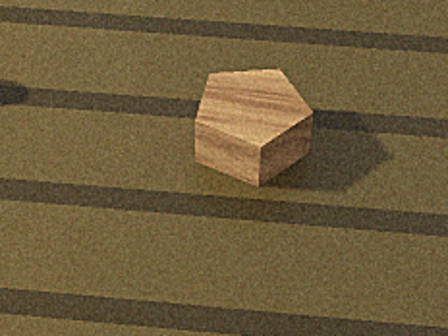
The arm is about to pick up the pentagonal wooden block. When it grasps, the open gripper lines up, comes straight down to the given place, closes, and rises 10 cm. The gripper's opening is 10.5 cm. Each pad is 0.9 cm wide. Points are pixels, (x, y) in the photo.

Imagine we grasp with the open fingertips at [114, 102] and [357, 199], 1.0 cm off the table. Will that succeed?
Yes
